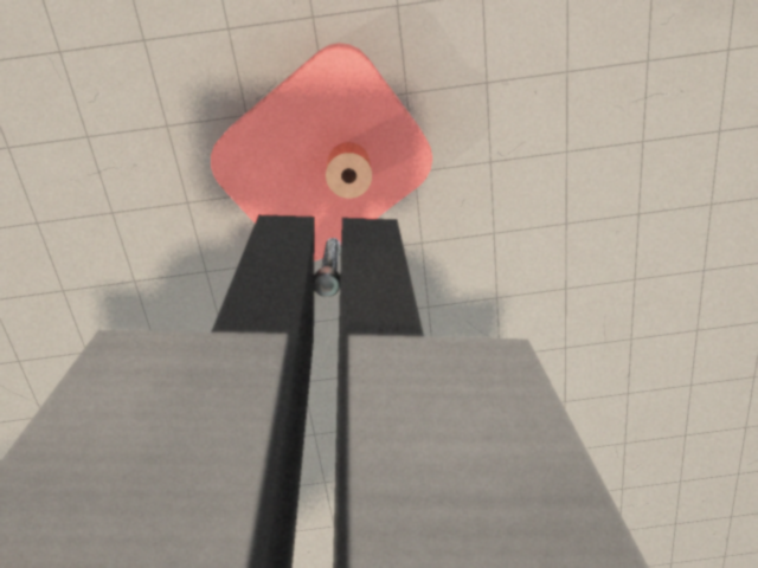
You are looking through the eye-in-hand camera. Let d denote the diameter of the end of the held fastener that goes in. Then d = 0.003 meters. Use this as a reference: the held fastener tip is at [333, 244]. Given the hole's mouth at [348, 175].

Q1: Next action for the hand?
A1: Swing the held fastener's tail end 2° to the right, pivoting on its leading end. Shift the held fastener 3.2 mm to the right and 3.2 mm toward the viewer. Then slide it straight in.
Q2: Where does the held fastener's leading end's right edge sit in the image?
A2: [340, 244]
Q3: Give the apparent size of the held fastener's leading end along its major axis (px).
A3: 15 px
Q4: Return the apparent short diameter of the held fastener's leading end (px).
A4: 14 px
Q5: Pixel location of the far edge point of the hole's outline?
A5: [348, 183]
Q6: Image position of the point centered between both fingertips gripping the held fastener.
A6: [327, 276]
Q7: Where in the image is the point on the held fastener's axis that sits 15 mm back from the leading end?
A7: [328, 275]
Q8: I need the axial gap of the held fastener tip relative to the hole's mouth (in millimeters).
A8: 40.0 mm
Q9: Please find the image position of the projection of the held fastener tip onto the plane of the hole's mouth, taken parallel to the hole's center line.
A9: [336, 187]
